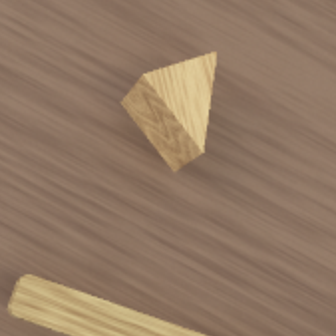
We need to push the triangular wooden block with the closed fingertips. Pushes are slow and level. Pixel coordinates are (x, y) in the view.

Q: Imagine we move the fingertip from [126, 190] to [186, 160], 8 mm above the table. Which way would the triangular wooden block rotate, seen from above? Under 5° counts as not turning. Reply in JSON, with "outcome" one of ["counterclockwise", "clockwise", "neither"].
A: {"outcome": "counterclockwise"}
